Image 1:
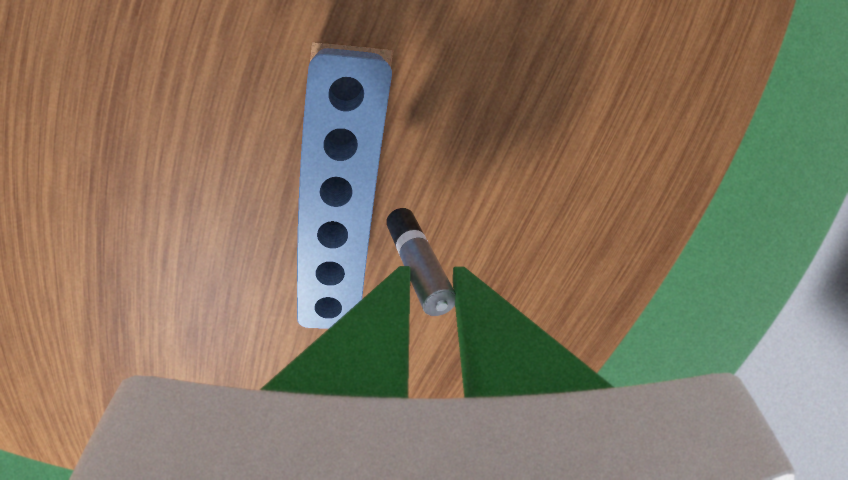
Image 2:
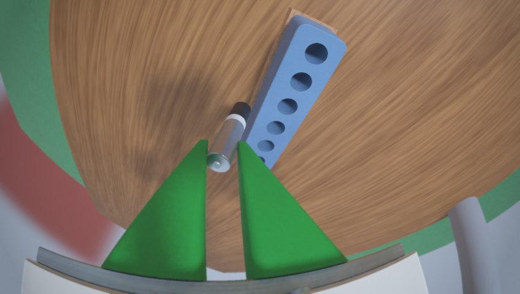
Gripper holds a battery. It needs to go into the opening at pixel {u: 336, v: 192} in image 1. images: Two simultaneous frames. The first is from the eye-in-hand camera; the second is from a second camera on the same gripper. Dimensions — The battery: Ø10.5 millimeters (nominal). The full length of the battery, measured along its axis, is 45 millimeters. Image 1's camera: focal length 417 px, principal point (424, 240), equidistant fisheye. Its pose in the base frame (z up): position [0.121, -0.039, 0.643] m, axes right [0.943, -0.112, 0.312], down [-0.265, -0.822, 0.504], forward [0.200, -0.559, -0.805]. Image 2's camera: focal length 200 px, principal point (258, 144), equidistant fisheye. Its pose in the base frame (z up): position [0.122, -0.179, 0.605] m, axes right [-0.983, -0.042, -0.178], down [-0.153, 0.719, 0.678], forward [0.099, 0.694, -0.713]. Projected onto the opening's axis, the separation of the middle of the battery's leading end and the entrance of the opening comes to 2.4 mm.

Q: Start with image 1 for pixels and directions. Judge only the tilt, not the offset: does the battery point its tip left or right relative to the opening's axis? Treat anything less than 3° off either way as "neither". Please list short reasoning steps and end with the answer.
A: Tip at (400, 219)
30 mm back along its center line: (425, 272)
If it were straight, that would be at (412, 265)
The difference has a component of 12.5 px right
At about 3.27 px/mm, that's 12.5 / 3.27 = 3.8 mm
Its rear end leans asin(3.8 / 30) = 7° that way, so its tip points left
Final answer: Left
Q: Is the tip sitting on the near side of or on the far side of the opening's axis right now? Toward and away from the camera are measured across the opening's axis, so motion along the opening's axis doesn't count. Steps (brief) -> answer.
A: Image 1: tip at (400, 219), opening at (336, 192)
Image 2: tip at (242, 109), opening at (275, 128)
Let g be the gap along the axis, d the offset away from image 1's camera, and s the offset to the right in image 1
s ≈ 21.3 mm
In image 1 it looks 9.3 mm out along the axis: 0.4 g + 0.9 d - 0.17 s = 9.3
In image 2 it looks -11.1 mm out along the axis: 0.66 g - 0.73 d - 0.14 s = -11.1
Solving: g = 2.4 mm, d = 13.3 mm
Final answer: Far side
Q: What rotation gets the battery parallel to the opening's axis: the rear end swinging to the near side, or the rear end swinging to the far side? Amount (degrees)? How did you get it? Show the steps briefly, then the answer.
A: Tip at (400, 219)
30 mm back along its center line: (425, 272)
If it were straight, that would be at (412, 265)
The difference has a component of 10.0 px to the far side
At about 2.69 px/mm, that's 10.0 / 2.69 = 3.7 mm
Its rear end leans asin(3.7 / 30) = 7° that way, so its tip points to the near side
Final answer: 7° to the near side
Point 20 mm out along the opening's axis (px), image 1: (335, 218)
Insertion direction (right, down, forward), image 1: [-0.18, -0.50, 0.85]
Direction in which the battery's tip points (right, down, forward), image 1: [-0.31, -0.58, 0.75]
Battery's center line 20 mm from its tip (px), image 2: (232, 129)
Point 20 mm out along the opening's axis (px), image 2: (276, 152)
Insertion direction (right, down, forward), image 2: [0.04, -0.72, 0.69]
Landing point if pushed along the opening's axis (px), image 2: (242, 107)
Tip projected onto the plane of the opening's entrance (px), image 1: (399, 216)
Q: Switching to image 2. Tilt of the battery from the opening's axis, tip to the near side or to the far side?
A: Far side
